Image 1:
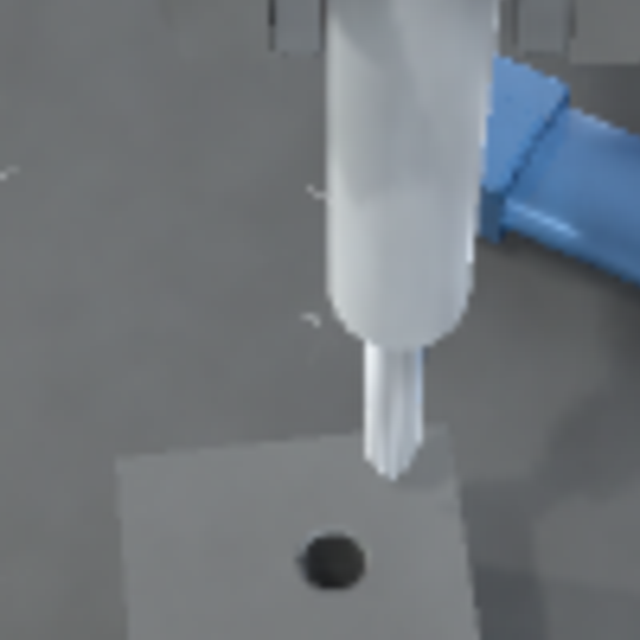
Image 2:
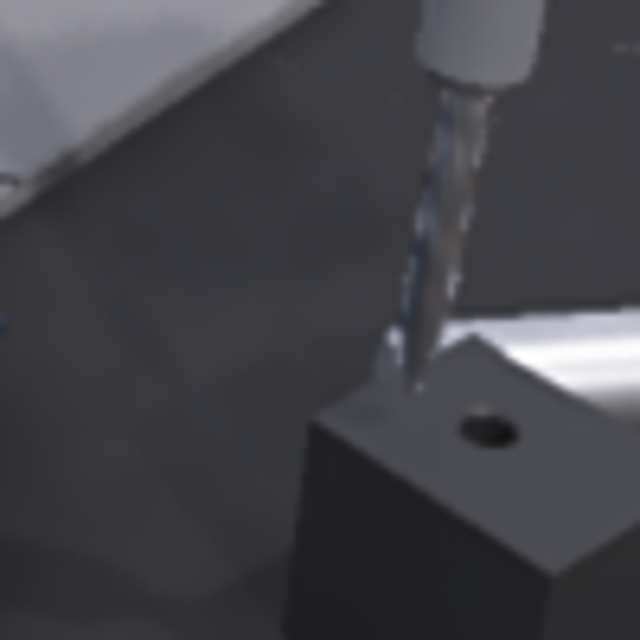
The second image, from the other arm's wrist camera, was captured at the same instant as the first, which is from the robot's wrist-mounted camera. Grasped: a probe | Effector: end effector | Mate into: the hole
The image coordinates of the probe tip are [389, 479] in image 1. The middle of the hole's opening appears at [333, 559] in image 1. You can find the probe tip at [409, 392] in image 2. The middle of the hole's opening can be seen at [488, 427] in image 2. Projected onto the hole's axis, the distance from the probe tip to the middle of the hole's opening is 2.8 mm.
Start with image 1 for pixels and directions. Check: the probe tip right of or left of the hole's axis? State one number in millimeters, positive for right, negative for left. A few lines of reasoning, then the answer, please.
Leading end at [389, 479], hole at [333, 559]
Gap along the axis ≈ 2.8 mm
Pushed straight in, it lands at [390, 496]
Its miss has a component of 59.5 px right
Scale that way ≈ 13.2 px/mm
Offset = 59.5 / 13.2 = 4.5 mm
=> 4.5
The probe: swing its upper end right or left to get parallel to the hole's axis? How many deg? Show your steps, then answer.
Leading end at [389, 479]
50 mm back along its center line: [408, 110]
If it were straight, that would be at [380, 48]
The difference has a component of 24.8 px right
At about 17.97 px/mm, that's 24.8 / 17.97 = 1.4 mm
Its upper end leans asin(1.4 / 50) = 2° that way, so its leading end points left
=> 2 degrees left
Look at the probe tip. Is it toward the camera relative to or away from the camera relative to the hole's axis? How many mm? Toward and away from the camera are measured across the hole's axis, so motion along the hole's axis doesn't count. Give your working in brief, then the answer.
Image 1: leading end at [389, 479], hole at [333, 559]
Image 2: leading end at [409, 392], hole at [488, 427]
Let g be the gap along the axis, d the offset away from image 1's camera, and s the offset to the right in image 1
s ≈ 4.5 mm
In image 1 it looks 5.7 mm out along the axis: 0.45 g + 0.89 d - 0.03 s = 5.7
In image 2 it looks 1.6 mm out along the axis: 0.82 g - 0.44 d + 0.36 s = 1.6
Solving: g = 2.7 mm, d = 5.2 mm
=> 5.2 mm away
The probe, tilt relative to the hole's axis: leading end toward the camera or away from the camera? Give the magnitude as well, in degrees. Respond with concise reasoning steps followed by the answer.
If it were straight, the probe would be seen about 29° from end-on
It's seen about 24° from end-on
Its upper end leans 29 - 24 = 5° toward the camera, so its leading end points away from the camera
=> 5 degrees away
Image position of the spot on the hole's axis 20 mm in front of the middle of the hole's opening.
[323, 425]
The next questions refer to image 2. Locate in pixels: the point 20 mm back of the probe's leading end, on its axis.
[452, 173]
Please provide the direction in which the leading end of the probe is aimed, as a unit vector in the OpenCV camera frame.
[-0.13, 0.88, 0.45]
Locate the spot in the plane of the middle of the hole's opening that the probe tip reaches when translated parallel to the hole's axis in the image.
[405, 420]
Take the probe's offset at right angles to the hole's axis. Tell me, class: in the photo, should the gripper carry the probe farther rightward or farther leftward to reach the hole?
It should carry it farther rightward.
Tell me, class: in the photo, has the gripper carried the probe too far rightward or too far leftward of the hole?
It has carried it too far leftward.
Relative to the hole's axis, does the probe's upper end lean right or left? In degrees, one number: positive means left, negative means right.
-2
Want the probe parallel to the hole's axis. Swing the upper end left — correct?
Yes
